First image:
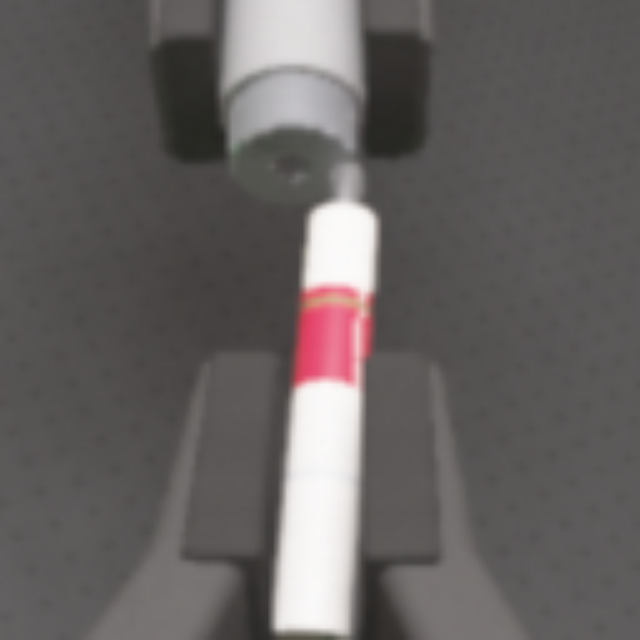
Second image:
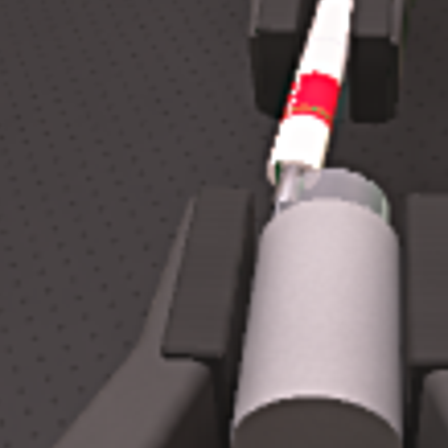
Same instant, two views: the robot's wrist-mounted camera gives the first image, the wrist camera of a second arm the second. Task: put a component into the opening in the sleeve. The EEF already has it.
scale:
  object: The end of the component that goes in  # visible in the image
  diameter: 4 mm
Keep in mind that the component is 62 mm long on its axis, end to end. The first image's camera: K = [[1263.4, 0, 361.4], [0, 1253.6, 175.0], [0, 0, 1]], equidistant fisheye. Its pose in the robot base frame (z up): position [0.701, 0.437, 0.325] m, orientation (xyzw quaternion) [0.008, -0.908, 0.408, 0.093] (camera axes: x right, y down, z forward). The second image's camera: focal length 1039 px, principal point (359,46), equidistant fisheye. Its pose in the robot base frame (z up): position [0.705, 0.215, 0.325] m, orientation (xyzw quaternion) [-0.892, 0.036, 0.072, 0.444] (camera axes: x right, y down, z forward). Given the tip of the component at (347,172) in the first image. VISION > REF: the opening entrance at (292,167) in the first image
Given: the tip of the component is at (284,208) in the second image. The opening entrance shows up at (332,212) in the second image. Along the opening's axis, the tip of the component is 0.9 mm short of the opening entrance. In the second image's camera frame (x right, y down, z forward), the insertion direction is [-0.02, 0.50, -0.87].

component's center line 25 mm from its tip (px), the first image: (334,336)
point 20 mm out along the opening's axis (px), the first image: (293,296)
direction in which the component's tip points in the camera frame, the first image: [0.05, -0.75, 0.66]
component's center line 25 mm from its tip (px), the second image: (310,112)
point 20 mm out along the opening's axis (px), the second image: (337,132)
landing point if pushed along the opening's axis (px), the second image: (283,212)
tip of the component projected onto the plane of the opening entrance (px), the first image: (346,167)
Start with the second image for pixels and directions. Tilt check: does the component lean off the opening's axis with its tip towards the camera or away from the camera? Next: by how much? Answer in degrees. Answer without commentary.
0.7 degrees away
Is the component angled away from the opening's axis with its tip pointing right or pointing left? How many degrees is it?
5.1 degrees left
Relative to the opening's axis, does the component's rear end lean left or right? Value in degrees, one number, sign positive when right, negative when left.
+5.1
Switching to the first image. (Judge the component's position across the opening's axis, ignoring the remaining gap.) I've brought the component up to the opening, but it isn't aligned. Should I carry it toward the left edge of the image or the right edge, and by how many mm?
The left edge, 6.9 mm
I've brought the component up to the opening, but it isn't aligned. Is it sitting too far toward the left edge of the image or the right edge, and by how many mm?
The right edge, 6.9 mm
